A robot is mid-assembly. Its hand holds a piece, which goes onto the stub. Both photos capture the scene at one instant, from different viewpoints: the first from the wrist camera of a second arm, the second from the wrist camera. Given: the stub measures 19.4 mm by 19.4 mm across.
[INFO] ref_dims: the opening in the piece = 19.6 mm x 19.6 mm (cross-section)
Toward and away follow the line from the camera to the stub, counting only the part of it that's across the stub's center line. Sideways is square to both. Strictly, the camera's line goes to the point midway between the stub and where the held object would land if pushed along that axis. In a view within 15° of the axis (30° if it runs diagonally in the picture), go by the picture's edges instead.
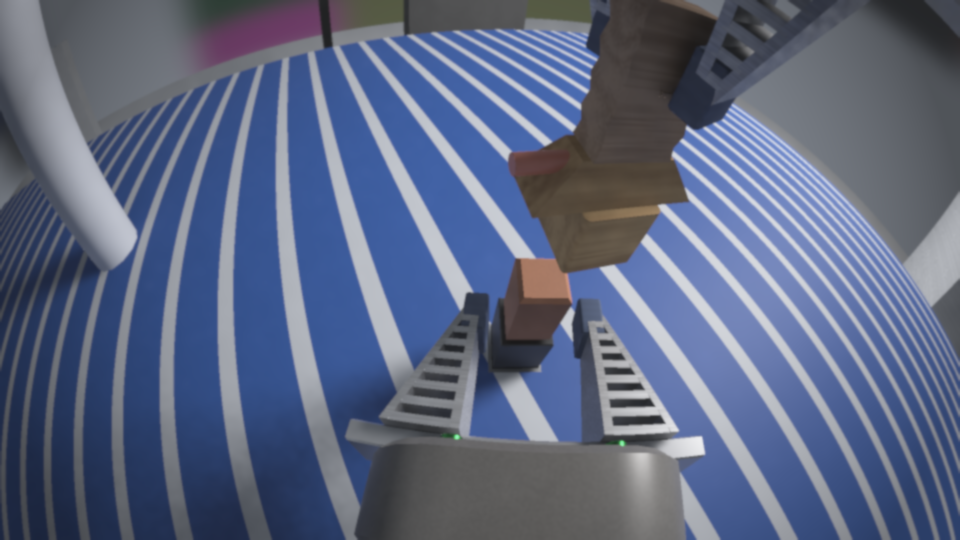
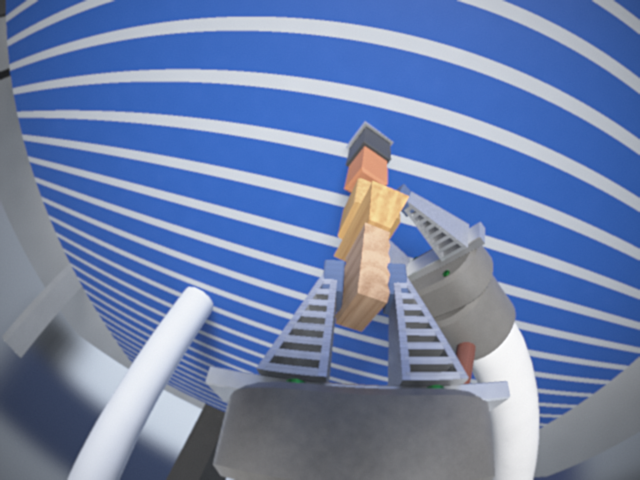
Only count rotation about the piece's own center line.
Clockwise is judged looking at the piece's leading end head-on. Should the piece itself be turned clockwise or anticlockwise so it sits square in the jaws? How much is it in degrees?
20 degrees clockwise

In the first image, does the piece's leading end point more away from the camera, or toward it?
Away

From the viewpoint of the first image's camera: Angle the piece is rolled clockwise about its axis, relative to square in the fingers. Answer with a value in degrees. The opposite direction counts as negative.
20

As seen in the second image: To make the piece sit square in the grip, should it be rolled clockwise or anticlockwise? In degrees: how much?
20 degrees anticlockwise
